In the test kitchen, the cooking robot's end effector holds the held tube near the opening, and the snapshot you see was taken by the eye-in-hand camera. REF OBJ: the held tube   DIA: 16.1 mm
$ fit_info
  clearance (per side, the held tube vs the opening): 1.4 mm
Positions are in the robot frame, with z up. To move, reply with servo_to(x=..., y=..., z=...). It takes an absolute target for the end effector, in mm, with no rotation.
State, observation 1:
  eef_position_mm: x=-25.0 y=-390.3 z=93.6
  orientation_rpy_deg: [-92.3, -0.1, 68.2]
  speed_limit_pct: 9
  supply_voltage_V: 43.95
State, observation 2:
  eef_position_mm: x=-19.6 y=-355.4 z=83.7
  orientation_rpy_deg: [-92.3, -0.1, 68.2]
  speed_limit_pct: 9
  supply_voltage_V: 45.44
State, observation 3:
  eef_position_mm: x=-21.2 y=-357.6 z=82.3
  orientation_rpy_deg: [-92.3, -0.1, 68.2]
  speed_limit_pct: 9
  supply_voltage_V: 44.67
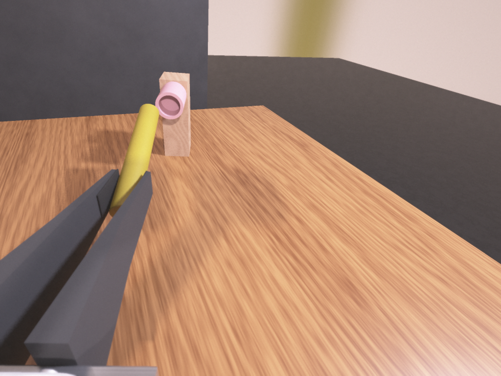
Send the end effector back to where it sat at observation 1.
servo_to(x=-25.0, y=-390.3, z=93.6)
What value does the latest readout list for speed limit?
9%
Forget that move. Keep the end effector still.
servo_to(x=-21.2, y=-357.6, z=82.3)
